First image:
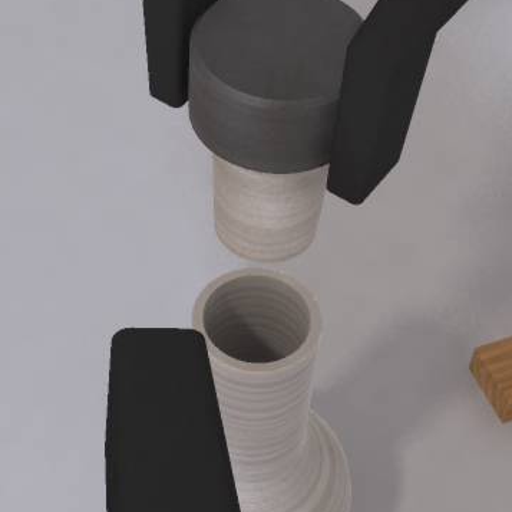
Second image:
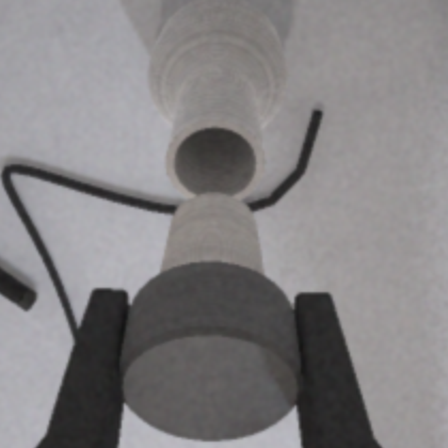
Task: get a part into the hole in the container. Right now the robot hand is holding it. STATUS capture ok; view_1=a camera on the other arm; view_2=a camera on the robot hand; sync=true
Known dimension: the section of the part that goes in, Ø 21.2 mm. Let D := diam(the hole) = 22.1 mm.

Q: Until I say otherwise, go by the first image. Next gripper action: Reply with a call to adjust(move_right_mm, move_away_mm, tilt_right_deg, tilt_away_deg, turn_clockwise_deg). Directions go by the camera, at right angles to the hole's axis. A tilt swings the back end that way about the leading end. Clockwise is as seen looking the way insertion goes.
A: adjust(0.0, -0.1, 0, -1, 0)
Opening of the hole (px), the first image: (256, 318)
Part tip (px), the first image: (265, 223)
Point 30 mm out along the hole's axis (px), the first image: (265, 223)
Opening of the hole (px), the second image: (215, 164)
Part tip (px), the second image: (213, 230)
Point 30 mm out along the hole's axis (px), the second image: (213, 230)
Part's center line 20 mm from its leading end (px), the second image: (212, 290)
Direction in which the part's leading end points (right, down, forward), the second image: [-0.04, -0.64, 0.77]
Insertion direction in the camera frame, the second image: [-0.04, -0.65, 0.76]
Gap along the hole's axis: 30.0 mm
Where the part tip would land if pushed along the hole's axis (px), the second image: (215, 164)
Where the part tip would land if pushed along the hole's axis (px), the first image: (256, 317)
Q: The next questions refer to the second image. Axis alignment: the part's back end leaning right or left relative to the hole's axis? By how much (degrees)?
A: 0 degrees
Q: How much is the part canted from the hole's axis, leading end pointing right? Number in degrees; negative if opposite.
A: 0
